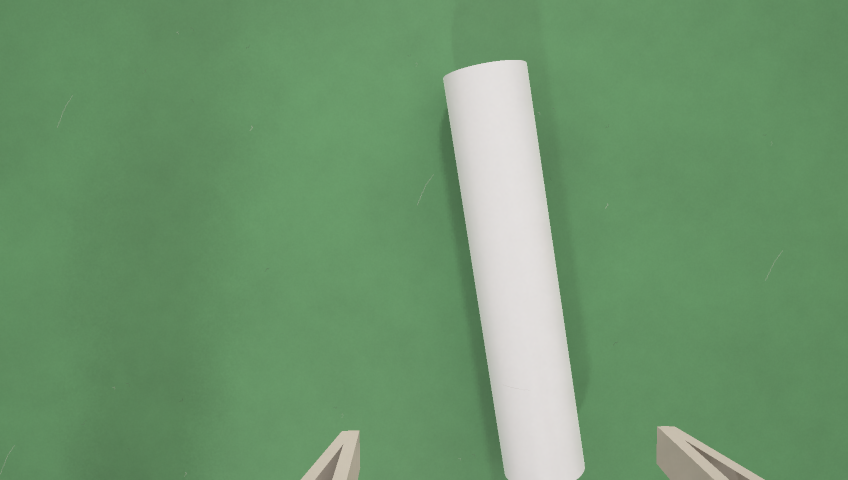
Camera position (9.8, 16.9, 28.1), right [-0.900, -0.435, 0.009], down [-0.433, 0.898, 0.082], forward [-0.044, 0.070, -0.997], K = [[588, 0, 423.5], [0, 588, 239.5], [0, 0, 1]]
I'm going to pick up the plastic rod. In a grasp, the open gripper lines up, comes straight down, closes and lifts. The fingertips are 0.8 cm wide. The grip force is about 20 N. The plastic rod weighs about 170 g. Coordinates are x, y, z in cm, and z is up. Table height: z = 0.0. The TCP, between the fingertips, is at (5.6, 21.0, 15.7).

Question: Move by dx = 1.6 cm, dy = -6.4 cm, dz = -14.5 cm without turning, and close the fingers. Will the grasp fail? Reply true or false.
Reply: false
